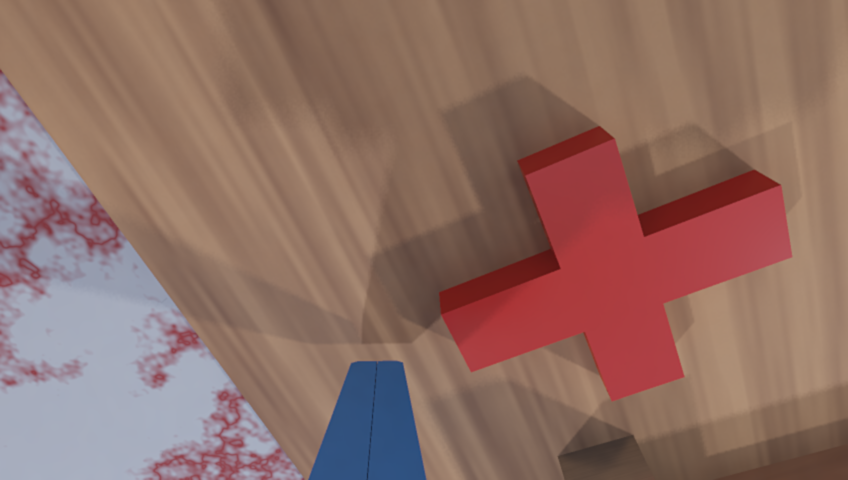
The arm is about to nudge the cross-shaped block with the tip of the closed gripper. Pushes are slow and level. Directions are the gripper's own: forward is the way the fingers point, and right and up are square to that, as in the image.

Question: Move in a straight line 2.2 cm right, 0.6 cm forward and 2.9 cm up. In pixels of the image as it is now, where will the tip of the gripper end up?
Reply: (461, 270)

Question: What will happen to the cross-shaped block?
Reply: It slides, and turns clockwise by about 15° (seen from above).

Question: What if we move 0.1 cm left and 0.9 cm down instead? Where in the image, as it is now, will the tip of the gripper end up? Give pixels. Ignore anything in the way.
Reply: (375, 386)
